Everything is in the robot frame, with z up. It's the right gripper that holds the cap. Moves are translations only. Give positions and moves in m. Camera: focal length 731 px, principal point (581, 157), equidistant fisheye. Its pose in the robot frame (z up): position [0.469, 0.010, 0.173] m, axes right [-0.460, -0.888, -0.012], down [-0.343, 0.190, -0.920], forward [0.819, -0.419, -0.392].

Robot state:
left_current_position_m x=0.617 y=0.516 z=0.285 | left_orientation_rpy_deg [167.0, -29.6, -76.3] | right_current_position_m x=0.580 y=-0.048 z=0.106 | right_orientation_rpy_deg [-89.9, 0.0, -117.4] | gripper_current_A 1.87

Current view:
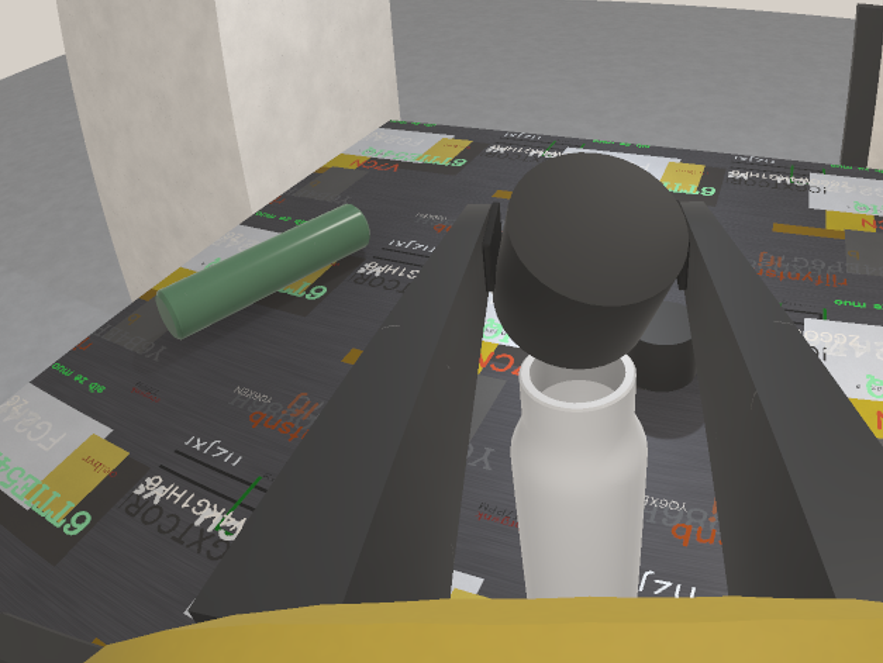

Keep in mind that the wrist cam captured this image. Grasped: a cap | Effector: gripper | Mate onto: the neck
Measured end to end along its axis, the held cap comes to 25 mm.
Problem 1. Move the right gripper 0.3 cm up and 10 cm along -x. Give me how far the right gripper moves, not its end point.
x=-0.100 y=0.000 z=0.003
